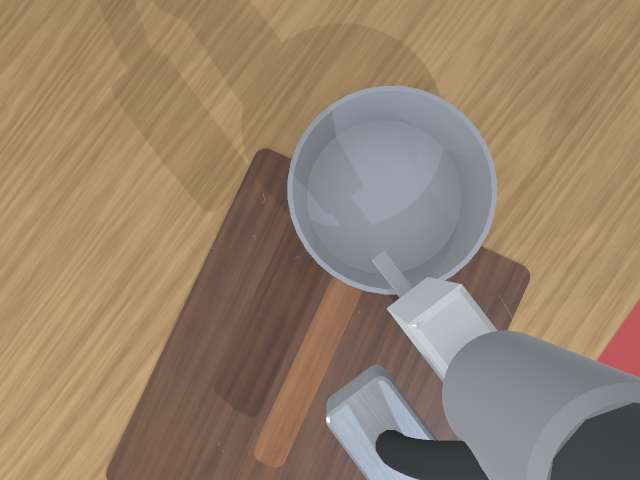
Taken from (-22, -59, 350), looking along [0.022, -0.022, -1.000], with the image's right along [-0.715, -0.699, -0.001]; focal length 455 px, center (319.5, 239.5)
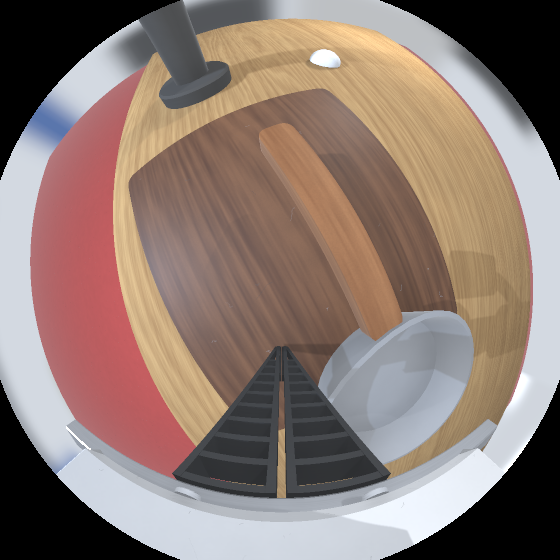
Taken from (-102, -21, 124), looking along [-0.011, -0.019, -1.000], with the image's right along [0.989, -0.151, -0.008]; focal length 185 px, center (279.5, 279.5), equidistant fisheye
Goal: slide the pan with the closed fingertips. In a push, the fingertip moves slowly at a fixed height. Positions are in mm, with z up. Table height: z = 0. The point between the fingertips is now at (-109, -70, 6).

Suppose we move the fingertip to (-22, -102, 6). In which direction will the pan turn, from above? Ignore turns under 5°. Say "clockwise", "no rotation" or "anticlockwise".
clockwise

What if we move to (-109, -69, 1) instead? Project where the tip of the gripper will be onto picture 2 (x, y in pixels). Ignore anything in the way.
(281, 345)

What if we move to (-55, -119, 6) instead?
(358, 389)
